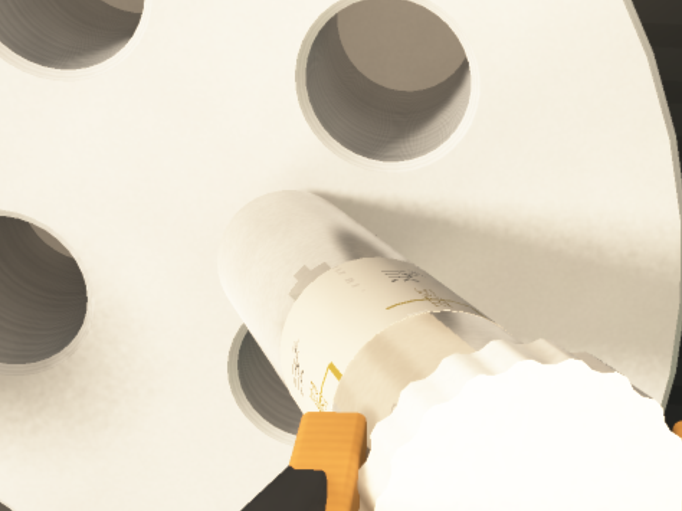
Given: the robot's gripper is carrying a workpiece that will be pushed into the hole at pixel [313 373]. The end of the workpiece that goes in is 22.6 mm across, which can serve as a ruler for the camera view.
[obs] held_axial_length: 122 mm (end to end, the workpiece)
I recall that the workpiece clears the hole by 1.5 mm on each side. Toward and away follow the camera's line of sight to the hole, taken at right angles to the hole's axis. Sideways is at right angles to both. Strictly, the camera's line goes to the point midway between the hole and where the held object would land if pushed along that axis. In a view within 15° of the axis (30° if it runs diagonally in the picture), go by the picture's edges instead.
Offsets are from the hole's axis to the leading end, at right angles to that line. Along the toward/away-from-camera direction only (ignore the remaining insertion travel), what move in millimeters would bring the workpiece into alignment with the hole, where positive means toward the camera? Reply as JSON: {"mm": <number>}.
{"mm": -19.4}
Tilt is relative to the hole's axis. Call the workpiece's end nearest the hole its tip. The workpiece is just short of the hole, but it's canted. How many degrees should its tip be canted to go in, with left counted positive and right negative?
-13.3°
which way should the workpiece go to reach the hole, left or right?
right
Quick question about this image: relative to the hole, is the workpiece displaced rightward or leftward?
It's displaced leftward.
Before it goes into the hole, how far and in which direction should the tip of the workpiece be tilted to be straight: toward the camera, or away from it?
13.1° toward the camera
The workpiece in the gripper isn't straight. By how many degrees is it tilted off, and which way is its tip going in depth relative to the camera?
13.1°, tip away from the camera
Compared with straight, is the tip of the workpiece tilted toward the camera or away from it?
The tip is tilted 13.1° away from the camera.
